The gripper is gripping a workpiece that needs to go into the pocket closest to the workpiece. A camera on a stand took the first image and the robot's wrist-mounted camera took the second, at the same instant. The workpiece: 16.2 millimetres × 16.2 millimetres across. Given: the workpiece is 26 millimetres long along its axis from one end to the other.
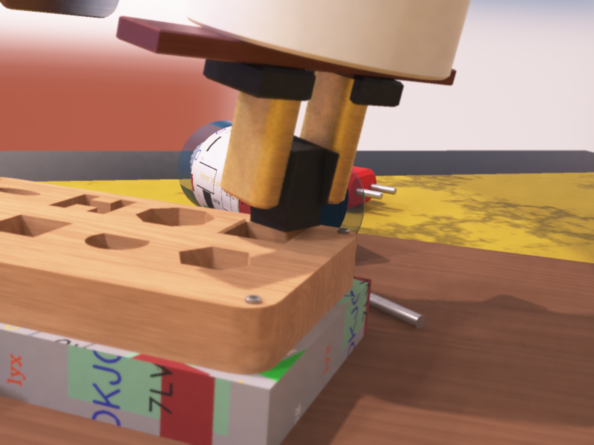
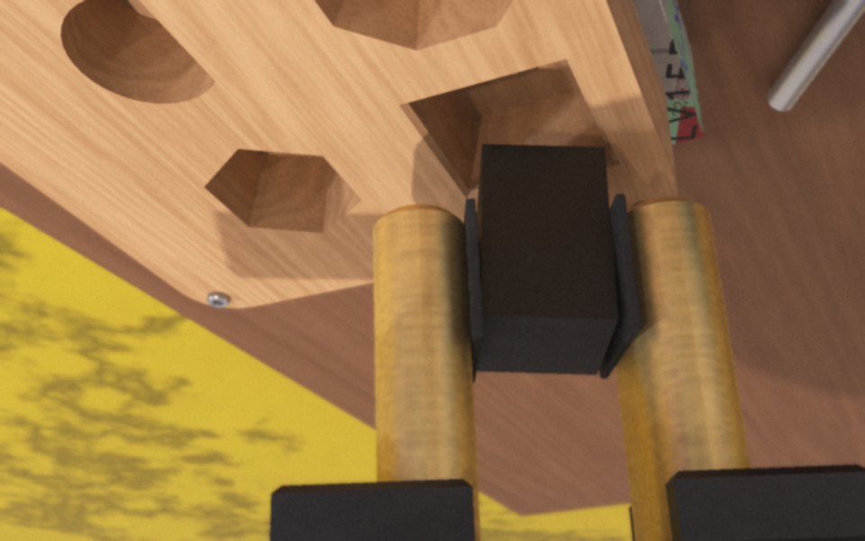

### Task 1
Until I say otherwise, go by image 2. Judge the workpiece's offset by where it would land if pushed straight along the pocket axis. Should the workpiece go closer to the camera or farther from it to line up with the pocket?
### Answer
Closer
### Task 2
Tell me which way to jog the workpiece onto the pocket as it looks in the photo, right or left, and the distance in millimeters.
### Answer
Left, 3.1 millimeters
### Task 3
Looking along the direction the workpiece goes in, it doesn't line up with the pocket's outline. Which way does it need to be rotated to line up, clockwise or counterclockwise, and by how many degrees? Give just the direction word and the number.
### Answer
counterclockwise 24
